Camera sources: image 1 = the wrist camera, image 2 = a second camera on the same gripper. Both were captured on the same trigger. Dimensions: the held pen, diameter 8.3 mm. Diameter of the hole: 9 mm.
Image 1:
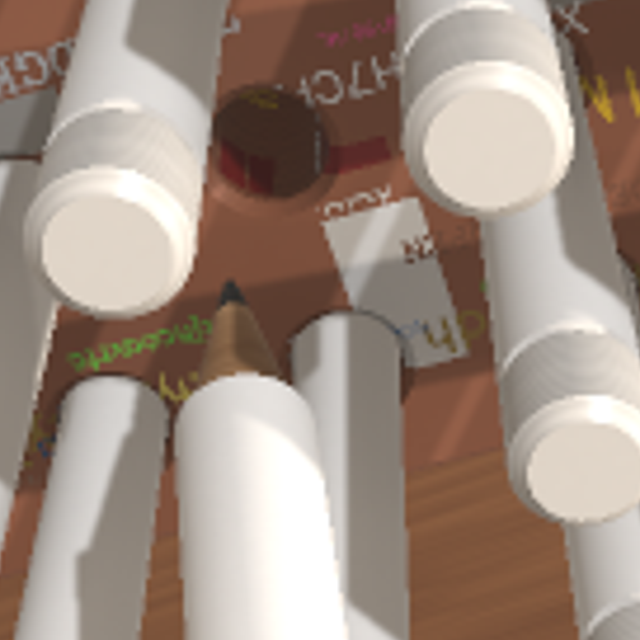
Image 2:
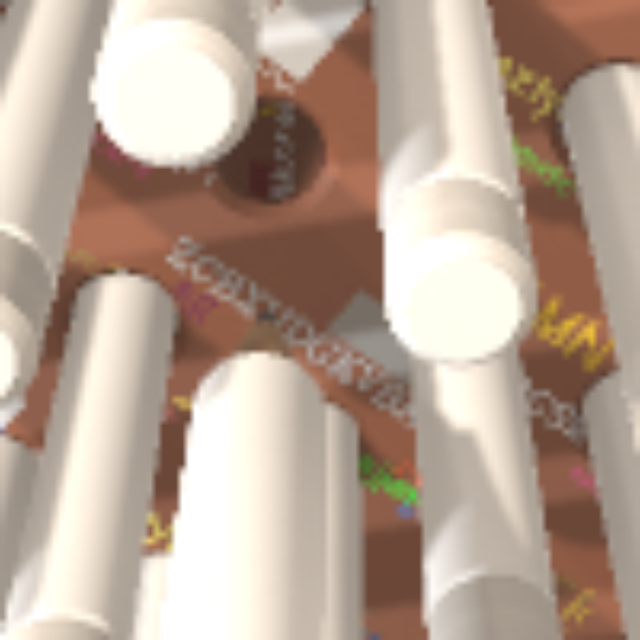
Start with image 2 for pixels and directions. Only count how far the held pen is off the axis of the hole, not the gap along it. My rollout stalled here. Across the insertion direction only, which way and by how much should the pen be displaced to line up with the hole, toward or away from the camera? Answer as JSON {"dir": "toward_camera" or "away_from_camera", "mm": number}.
{"dir": "toward_camera", "mm": 2}
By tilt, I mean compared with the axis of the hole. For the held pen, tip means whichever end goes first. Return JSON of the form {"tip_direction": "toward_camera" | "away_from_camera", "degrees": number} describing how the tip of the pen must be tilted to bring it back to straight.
{"tip_direction": "toward_camera", "degrees": 7}
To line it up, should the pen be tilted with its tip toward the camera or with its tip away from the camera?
Tilt it 7° with its tip toward the camera.
